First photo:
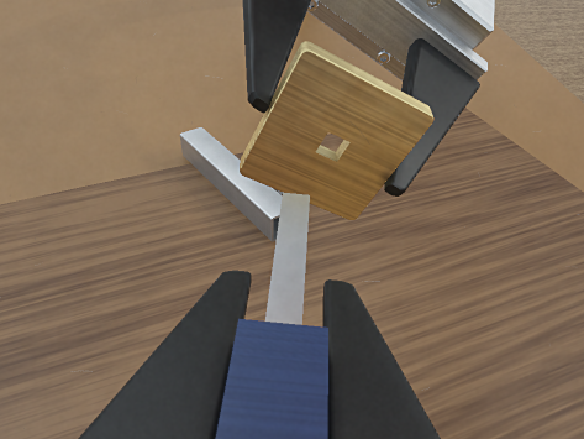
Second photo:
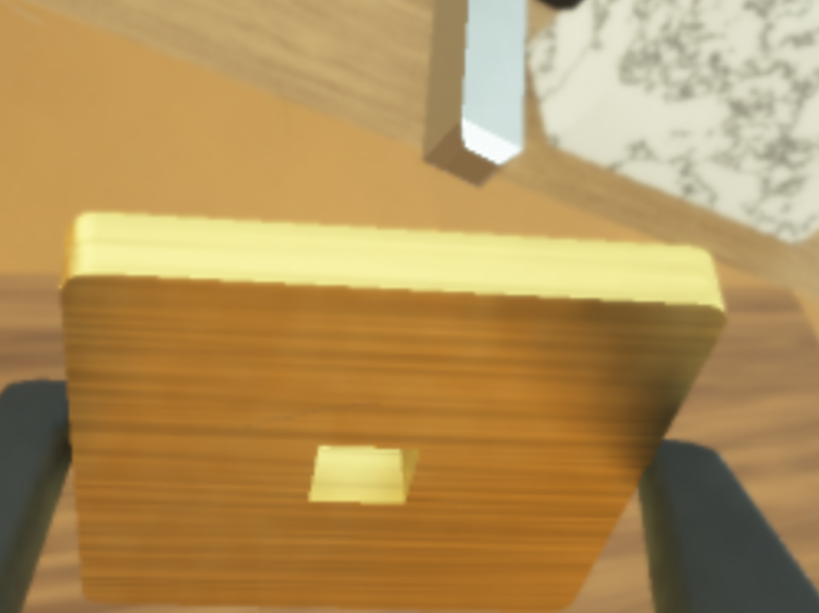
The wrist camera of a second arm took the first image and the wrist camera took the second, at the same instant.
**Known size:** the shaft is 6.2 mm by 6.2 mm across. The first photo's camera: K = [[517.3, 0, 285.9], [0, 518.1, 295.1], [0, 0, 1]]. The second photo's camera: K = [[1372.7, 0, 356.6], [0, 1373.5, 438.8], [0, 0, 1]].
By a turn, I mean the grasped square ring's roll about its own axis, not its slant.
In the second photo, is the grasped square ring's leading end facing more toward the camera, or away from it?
Away
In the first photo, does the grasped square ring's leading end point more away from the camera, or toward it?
Toward
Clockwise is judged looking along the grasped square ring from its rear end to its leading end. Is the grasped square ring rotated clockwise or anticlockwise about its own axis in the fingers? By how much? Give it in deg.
Clockwise, 4°
